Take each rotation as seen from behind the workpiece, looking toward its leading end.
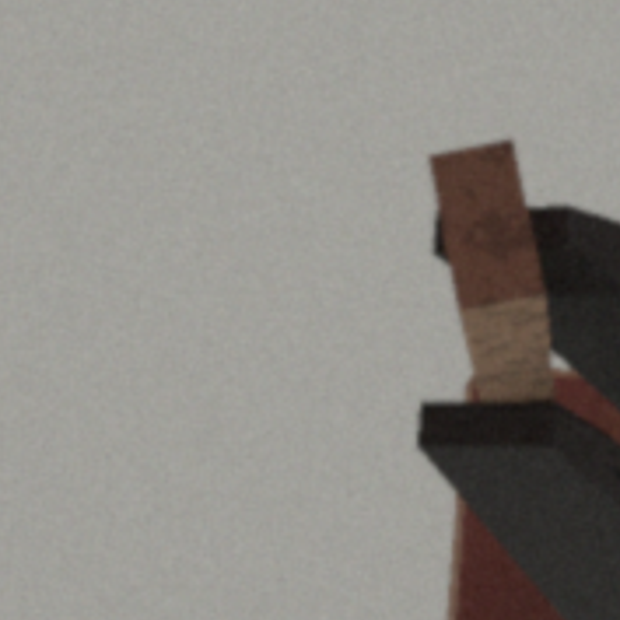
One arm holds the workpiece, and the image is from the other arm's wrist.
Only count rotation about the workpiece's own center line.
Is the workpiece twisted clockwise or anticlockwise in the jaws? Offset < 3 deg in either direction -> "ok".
Clockwise
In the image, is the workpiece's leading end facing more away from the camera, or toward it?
Toward
